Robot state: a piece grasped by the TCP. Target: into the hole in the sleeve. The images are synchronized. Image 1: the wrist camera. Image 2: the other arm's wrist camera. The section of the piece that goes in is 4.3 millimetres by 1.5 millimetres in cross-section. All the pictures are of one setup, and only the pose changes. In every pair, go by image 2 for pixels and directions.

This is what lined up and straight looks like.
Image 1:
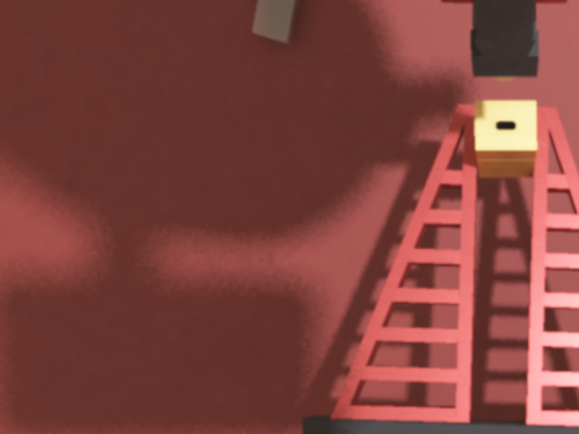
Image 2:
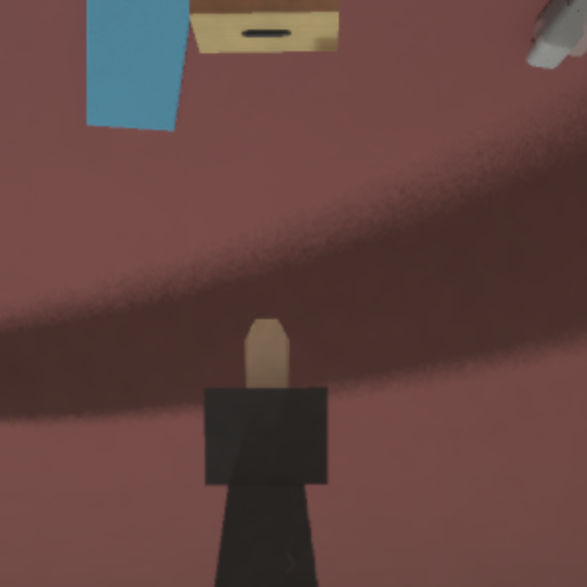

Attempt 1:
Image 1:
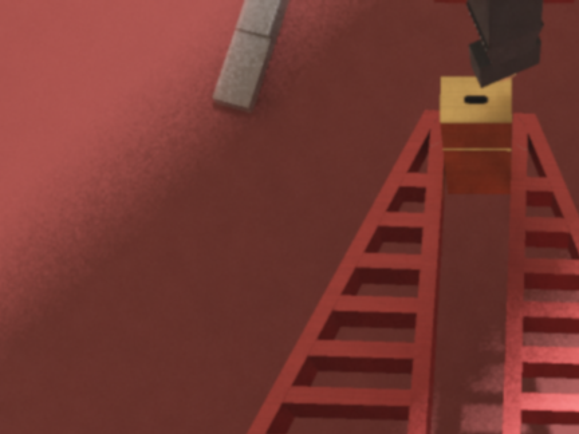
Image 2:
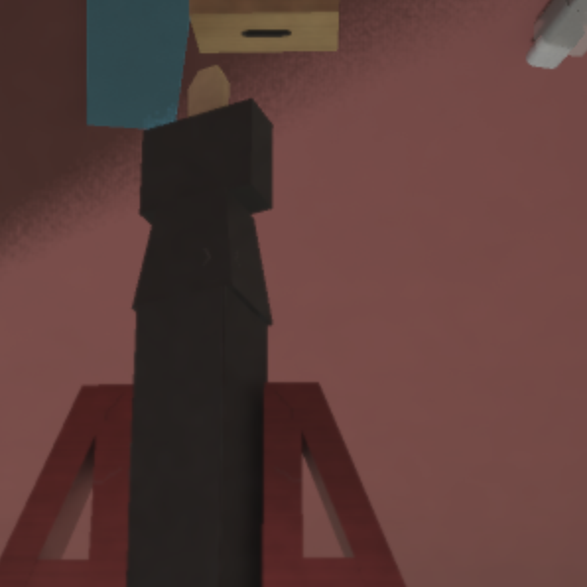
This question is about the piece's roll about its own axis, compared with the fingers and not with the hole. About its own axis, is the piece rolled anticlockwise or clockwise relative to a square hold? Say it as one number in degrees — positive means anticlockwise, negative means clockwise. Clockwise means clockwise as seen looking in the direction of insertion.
23
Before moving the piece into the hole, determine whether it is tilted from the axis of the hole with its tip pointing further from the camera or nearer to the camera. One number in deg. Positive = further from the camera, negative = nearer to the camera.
22
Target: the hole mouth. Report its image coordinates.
(266, 33)
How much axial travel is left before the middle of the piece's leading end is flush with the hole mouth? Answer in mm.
2.6 mm

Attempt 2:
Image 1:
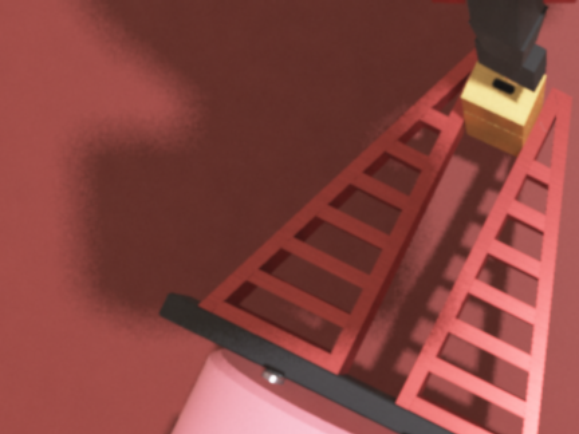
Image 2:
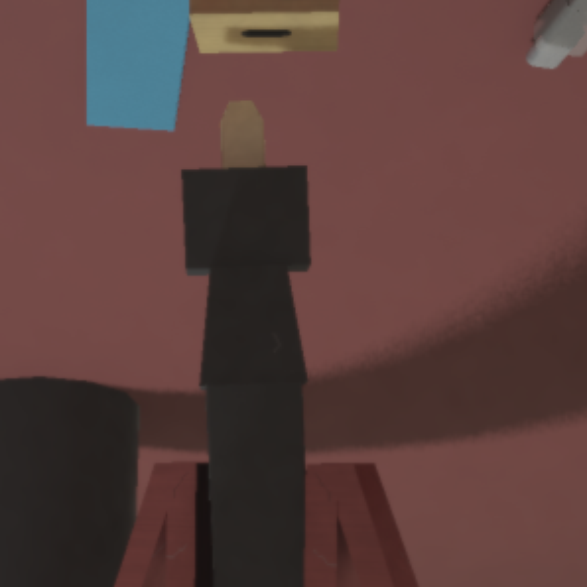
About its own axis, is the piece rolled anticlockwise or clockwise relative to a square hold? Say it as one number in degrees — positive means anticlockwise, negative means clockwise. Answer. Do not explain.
-29
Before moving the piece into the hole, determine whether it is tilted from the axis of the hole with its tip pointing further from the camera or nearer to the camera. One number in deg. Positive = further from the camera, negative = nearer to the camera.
0
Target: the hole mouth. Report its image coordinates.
(266, 33)
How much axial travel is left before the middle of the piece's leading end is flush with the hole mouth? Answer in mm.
6.8 mm
